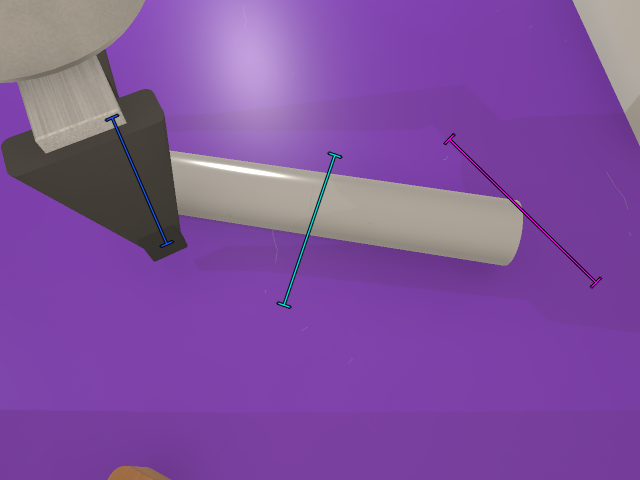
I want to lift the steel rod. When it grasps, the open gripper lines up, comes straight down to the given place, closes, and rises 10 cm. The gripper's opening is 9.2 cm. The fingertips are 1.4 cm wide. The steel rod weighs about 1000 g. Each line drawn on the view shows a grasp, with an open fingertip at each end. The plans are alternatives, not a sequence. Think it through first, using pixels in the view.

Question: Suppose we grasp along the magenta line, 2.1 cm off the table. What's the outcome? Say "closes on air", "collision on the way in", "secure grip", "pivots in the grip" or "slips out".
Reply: Open fingertips: (449, 139) and (596, 282)
Way in: clear.
The fingers overlap it by 0.8 cm from their tips.
They meet a corner or a slope.
That's too steep for friction to hold.
Answer: slips out

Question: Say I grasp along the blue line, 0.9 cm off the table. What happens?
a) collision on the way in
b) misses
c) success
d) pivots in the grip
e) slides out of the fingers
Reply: Open fingertips: (112, 117) and (166, 243)
Way in: clear.
The fingers overlap it by 2.1 cm from their tips.
They meet a corner or a slope.
That's too steep for friction to hold.
Answer: e
